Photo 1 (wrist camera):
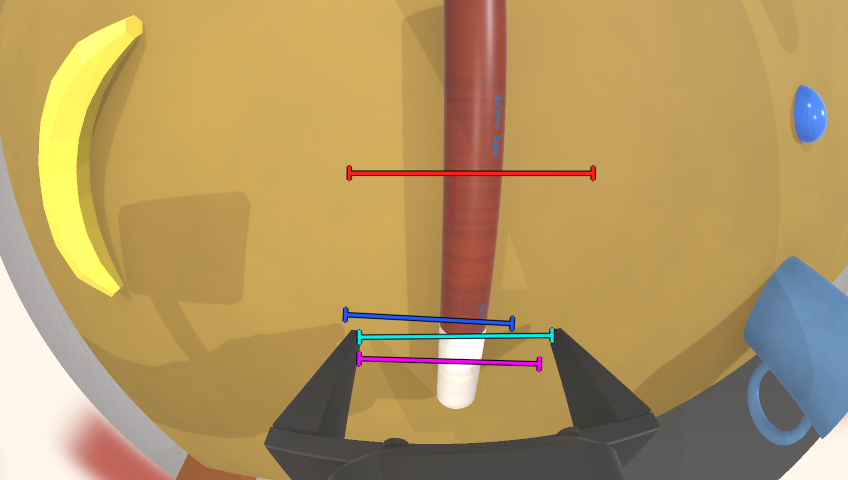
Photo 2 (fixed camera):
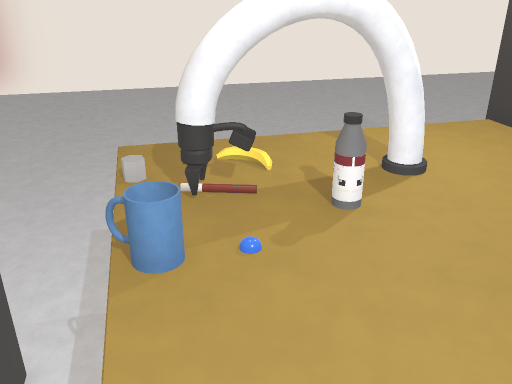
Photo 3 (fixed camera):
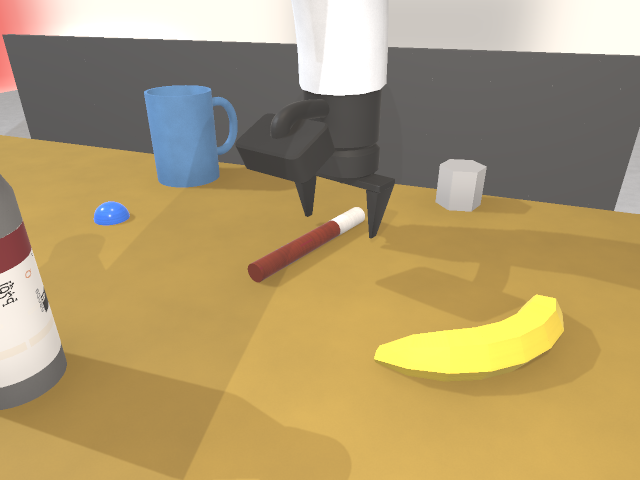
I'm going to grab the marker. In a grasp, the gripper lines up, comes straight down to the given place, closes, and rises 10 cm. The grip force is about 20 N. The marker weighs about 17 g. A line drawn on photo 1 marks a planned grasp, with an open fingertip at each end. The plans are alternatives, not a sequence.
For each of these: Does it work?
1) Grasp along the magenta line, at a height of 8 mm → Yes.
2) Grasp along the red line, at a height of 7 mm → Yes.
